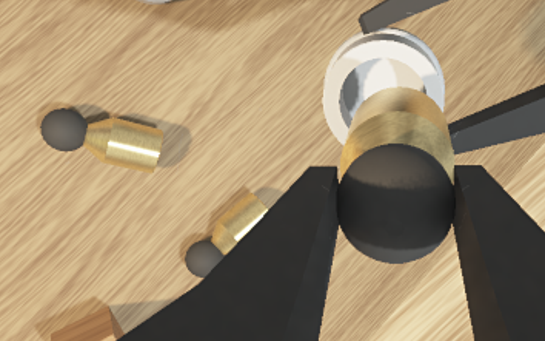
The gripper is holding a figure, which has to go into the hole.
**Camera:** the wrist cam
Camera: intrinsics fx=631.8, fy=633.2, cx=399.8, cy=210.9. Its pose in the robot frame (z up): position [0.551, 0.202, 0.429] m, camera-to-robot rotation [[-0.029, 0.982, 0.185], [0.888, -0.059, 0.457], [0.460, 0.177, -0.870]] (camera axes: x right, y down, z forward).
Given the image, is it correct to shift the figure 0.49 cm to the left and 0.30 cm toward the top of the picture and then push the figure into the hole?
Yes. It's already straight, so go ahead.
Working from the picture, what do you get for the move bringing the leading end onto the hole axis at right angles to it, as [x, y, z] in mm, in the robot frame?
[-2.8, -4.7, -1.7]
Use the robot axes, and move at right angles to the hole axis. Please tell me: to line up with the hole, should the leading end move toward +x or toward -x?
-x
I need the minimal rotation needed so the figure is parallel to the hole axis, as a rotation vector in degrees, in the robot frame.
[-1, 0, 0]
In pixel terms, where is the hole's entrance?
(383, 102)
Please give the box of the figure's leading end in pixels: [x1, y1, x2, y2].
[352, 88, 446, 179]
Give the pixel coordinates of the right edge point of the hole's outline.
(427, 102)
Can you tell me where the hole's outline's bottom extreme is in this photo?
(383, 145)
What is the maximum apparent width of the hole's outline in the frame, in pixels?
89
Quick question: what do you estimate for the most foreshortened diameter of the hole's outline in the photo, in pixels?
87
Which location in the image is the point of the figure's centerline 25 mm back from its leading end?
(397, 163)
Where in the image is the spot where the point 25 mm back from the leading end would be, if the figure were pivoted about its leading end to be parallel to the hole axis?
(399, 163)
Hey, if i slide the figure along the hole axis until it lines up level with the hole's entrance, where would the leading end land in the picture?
(398, 112)
